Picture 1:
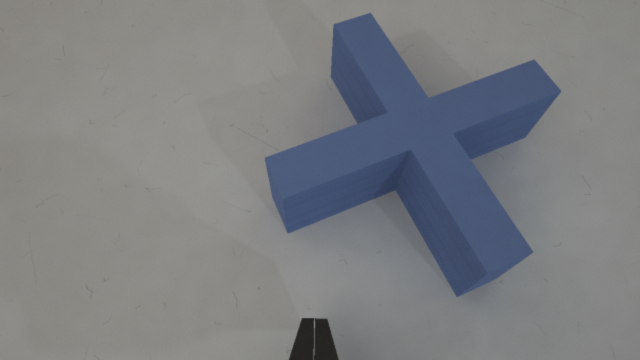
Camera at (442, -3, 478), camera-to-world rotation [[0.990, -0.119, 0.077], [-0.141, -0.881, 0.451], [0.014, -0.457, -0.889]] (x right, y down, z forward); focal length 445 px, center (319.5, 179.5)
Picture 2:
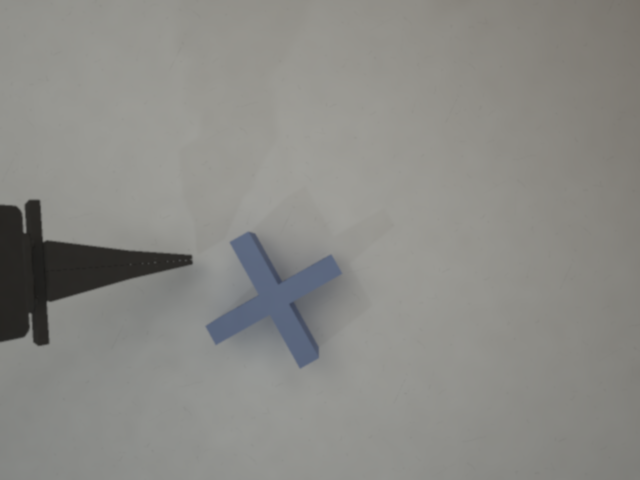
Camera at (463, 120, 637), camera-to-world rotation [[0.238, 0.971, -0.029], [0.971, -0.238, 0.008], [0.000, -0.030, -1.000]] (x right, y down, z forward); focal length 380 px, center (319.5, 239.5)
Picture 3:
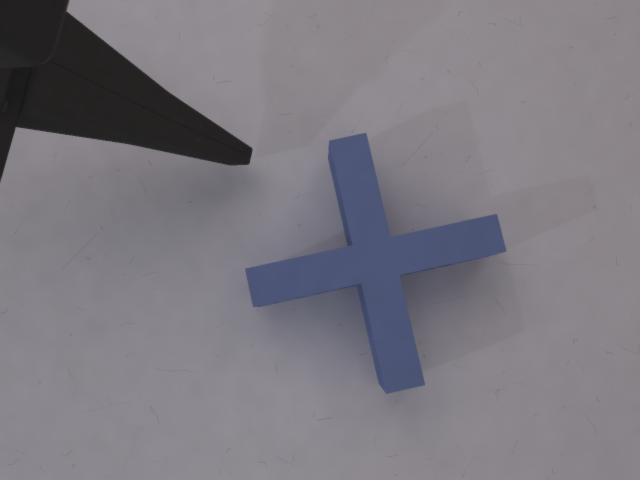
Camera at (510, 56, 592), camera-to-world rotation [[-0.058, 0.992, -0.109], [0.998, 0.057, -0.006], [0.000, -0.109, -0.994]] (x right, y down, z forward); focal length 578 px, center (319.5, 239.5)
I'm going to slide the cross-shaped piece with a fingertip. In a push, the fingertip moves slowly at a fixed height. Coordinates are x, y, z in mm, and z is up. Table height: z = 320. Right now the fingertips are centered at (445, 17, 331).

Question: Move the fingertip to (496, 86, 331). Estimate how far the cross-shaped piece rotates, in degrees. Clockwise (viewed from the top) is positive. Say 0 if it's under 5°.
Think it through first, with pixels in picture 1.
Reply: The push goes from (314, 334) to (420, 135).
In picture 1, it goes mostly up.
The center of mass is at (411, 146). Projected to the push's height, it's at (408, 152).
The push's line passes through the center of mass.
Pushing up, through the center of mass, slides it with almost no turn.
Answer: 0

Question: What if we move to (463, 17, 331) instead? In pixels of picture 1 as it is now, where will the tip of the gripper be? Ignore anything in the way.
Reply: (369, 326)

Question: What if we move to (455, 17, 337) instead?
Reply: (347, 326)
